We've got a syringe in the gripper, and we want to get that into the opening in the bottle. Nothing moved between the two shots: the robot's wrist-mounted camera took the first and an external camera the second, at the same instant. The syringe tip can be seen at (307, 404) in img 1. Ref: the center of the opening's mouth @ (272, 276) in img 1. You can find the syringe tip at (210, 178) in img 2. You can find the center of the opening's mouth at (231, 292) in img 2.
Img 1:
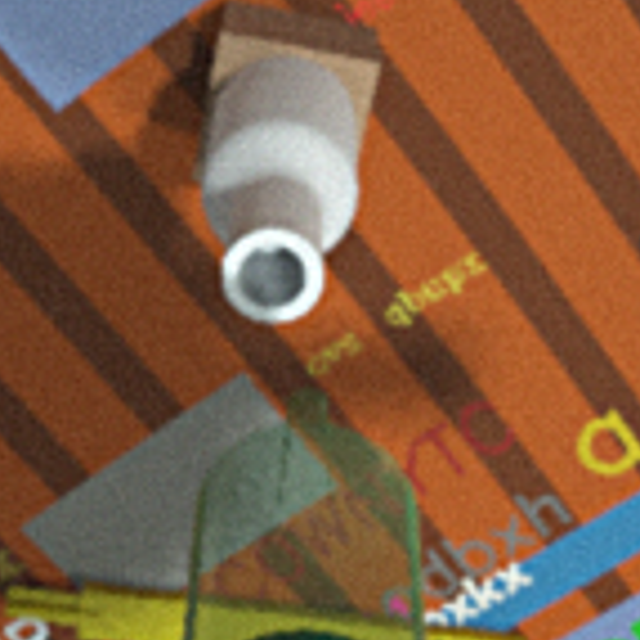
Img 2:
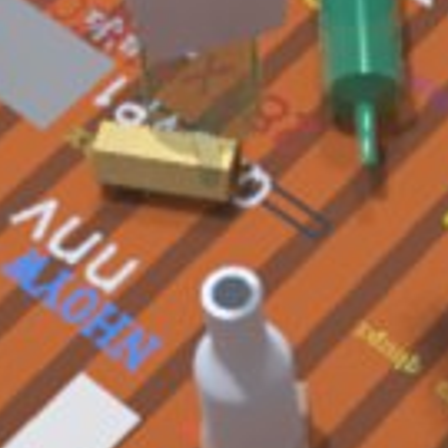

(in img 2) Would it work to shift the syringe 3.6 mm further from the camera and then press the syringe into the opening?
Not yet. That move goes the wrong way. Swing the syringe's back end 2.6° to the left, pivoting on its tip. Move the syringe 3.6 mm nearer to the camera. Then slide it straight in.
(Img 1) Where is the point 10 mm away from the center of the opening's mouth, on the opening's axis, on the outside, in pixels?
(269, 320)
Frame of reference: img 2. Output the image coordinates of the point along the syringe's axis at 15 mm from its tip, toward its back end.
(204, 118)
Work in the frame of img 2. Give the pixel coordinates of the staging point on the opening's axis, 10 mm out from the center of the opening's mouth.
(225, 259)
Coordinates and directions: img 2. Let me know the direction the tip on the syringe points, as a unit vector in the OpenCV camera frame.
[-0.02, 0.61, 0.79]
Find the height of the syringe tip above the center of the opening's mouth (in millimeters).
26.8
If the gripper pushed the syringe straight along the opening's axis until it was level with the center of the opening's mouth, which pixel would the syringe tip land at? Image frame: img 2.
(226, 273)
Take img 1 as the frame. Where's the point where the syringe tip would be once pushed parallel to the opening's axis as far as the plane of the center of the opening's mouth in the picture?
(311, 275)
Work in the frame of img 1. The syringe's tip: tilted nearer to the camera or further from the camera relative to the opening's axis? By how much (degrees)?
2.6° nearer
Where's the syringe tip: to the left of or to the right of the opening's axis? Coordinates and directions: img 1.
Right
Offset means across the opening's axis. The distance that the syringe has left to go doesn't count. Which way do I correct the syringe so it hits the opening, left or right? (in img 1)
left
